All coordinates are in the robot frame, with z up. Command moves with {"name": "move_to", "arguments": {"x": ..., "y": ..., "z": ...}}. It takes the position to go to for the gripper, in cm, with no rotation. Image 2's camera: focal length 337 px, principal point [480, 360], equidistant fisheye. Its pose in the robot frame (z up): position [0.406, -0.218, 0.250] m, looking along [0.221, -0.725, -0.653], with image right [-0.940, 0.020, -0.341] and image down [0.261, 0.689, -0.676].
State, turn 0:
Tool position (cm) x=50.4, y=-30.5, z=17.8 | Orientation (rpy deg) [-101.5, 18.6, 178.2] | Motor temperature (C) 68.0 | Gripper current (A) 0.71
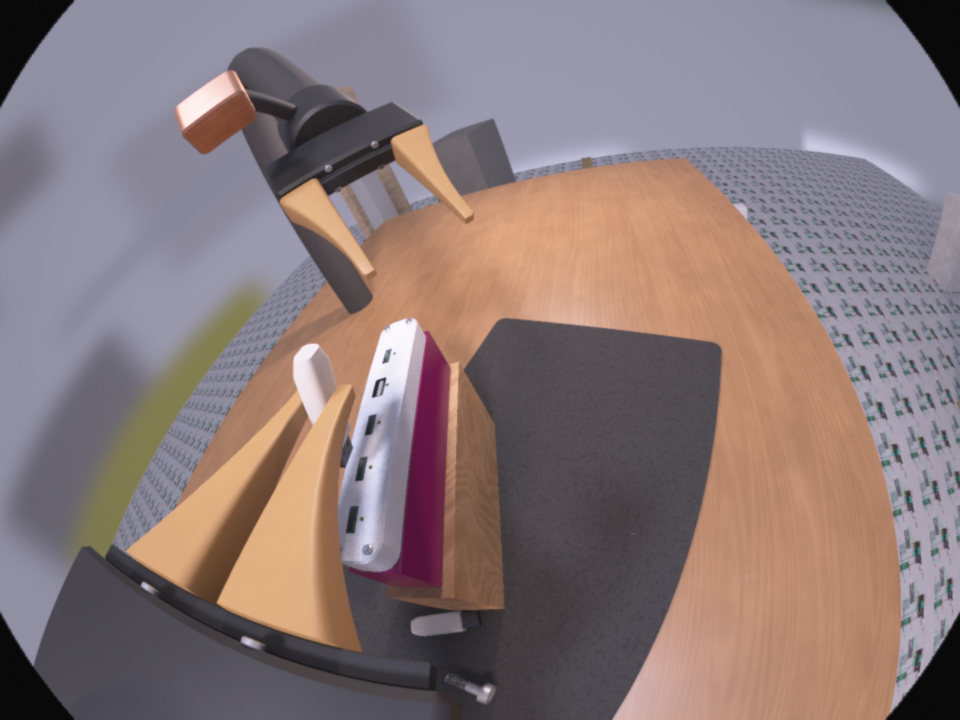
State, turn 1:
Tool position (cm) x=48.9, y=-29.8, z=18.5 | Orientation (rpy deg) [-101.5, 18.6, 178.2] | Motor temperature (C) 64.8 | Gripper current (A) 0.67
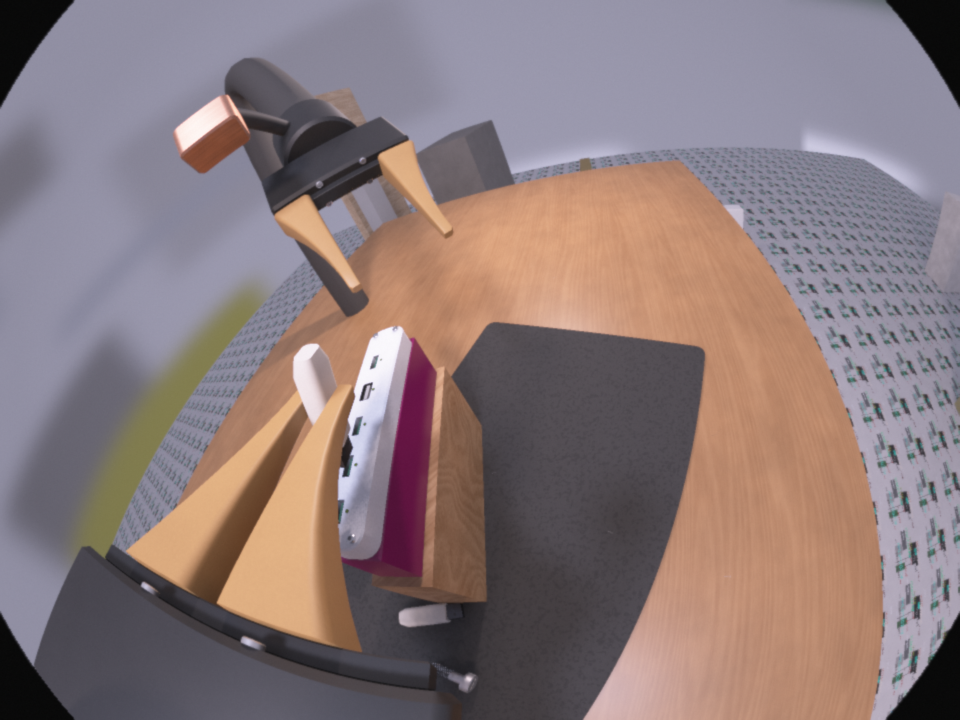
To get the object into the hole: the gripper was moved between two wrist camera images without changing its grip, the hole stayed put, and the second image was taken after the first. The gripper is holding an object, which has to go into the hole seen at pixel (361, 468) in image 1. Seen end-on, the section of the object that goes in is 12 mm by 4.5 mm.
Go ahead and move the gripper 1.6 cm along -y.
{"name": "move_to", "arguments": {"x": 48.9, "y": -31.4, "z": 18.5}}
